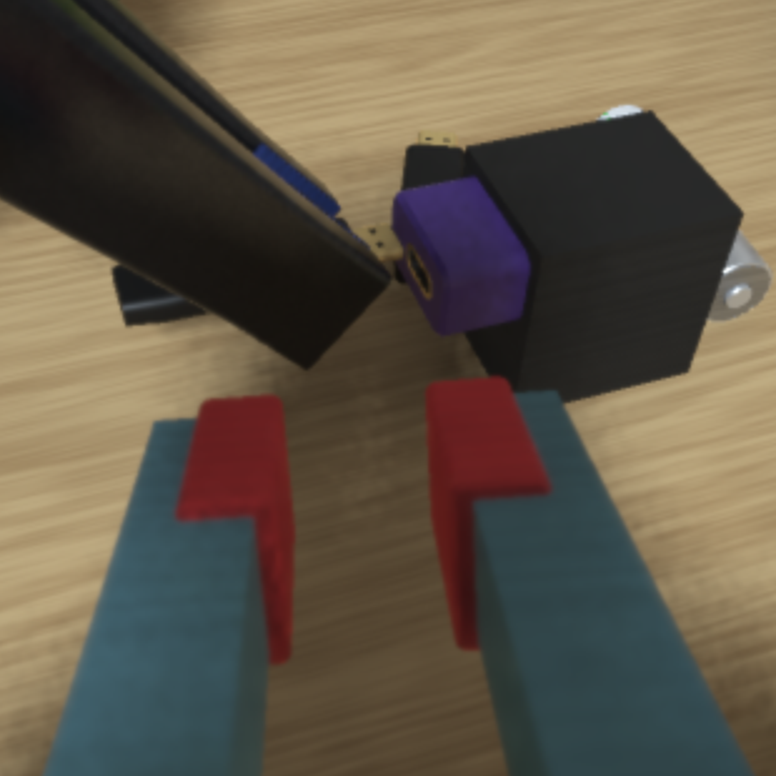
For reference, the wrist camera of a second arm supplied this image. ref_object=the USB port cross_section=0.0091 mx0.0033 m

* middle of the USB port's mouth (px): (419, 270)
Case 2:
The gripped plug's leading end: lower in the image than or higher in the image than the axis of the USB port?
higher
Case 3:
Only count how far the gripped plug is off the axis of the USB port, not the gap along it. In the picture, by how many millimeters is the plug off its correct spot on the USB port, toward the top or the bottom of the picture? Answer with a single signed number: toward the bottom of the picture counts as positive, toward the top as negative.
-6 mm
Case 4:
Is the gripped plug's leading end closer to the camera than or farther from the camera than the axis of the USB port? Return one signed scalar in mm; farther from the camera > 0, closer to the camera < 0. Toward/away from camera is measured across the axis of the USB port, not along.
5
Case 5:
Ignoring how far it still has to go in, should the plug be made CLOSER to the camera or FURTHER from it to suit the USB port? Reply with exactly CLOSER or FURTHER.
CLOSER
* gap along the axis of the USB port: 1 mm
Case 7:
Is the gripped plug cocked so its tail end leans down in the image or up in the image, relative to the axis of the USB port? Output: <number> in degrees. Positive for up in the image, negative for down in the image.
0
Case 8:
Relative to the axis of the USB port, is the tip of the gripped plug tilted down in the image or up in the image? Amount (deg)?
0°
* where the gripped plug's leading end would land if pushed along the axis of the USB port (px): (401, 238)
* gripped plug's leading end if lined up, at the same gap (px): (412, 272)
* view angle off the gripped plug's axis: 73°
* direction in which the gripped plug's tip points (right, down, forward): [0.95, -0.22, 0.21]
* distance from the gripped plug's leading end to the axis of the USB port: 8 mm
